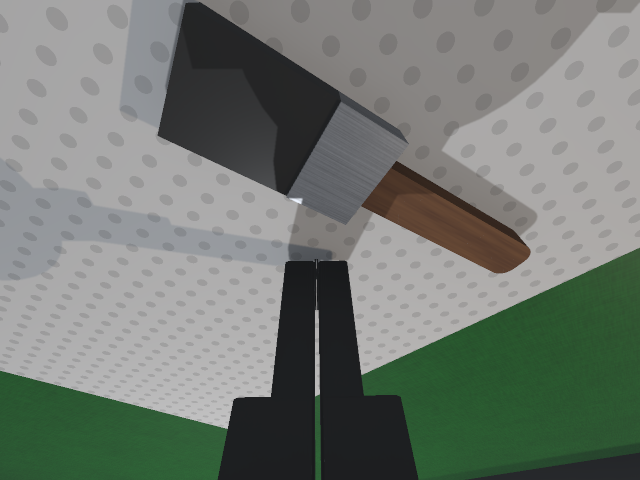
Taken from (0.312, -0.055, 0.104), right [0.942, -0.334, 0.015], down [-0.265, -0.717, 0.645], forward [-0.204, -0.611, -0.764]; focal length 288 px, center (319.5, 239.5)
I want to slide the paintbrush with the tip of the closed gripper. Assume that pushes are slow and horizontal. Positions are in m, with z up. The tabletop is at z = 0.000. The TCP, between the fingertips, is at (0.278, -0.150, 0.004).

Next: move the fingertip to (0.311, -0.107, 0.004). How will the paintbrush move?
It slides along with almost no turn.

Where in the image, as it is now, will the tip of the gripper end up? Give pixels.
(361, 169)

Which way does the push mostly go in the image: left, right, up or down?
up

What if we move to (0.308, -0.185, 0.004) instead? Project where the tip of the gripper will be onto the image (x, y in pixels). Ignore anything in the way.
(391, 295)

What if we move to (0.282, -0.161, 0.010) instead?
(332, 287)
